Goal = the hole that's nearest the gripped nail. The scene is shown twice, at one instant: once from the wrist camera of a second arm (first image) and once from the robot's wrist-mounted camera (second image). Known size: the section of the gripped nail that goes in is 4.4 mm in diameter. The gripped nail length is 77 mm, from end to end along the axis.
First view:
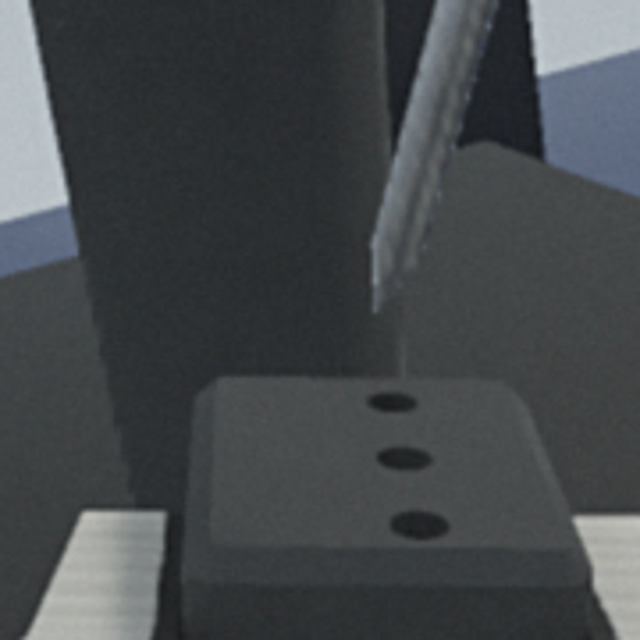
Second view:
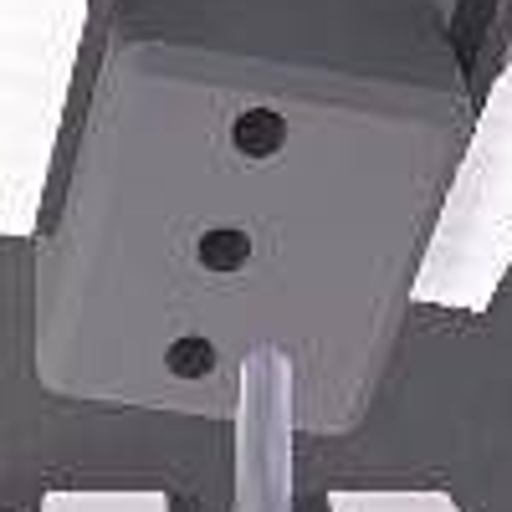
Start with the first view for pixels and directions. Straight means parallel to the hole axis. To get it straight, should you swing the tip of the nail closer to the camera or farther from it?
closer

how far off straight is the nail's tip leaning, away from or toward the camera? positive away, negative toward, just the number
+13°

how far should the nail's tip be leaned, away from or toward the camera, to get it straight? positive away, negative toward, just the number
-13°

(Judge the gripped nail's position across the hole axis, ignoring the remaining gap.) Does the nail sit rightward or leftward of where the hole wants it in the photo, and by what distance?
Leftward, 3.1 mm

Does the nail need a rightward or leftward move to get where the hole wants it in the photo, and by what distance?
Rightward, 3.1 mm

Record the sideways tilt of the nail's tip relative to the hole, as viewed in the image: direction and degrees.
Left, 11°

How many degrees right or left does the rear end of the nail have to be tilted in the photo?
11° left.
